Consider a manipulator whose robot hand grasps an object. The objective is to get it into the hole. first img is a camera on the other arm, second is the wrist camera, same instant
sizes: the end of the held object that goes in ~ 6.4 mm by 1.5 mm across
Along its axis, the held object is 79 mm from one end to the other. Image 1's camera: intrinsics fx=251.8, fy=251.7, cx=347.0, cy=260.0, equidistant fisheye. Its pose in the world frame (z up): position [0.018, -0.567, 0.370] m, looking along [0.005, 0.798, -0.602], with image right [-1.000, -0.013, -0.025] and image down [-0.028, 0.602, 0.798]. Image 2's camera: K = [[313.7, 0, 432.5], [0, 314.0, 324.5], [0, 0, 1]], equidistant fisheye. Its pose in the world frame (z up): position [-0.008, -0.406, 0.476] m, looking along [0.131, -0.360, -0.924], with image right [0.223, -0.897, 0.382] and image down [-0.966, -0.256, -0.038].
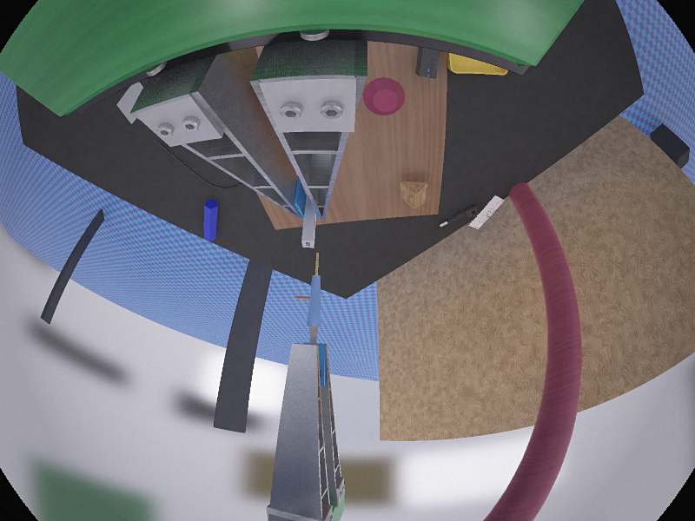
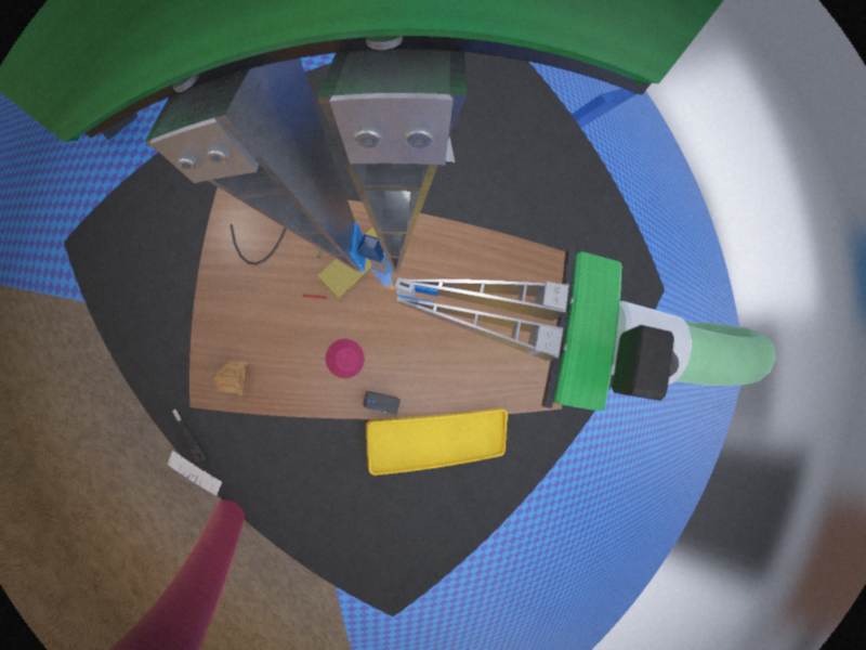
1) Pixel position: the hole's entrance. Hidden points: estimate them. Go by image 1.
[308, 244]
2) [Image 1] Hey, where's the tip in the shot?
[317, 254]
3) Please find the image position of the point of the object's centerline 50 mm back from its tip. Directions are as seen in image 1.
[313, 337]
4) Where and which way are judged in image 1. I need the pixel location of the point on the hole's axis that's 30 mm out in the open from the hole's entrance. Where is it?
[304, 296]
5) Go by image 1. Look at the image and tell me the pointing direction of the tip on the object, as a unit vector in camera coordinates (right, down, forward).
[0.03, -0.96, 0.28]
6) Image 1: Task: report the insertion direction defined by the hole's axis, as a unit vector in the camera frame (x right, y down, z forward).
[0.03, -0.96, 0.28]
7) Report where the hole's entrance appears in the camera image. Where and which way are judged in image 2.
[404, 284]
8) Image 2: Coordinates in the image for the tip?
[388, 287]
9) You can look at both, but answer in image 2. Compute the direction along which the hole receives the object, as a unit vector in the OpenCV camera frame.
[-0.03, 0.13, 0.99]
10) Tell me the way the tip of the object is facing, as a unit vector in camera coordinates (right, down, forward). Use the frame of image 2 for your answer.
[-0.03, 0.13, 0.99]
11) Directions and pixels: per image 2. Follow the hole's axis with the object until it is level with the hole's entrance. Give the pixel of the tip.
[389, 288]
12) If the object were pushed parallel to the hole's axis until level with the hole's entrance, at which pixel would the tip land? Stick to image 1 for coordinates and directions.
[318, 249]
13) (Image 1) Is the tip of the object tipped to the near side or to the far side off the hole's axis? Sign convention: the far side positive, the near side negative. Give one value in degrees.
0
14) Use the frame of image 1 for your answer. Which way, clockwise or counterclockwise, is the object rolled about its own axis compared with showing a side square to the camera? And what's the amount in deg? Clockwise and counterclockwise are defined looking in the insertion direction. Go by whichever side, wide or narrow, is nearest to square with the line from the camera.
Hard to tell from this view: probably between 29° clockwise and 15° counterclockwise. A closer look or another angle would help.
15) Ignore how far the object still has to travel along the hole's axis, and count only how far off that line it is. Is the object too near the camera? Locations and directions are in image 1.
No
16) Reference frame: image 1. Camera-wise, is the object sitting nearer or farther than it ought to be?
farther
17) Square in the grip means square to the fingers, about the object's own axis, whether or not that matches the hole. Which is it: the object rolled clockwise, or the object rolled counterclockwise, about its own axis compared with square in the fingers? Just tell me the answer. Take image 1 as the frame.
clockwise
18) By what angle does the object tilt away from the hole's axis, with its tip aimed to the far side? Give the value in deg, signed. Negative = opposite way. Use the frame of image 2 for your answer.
0
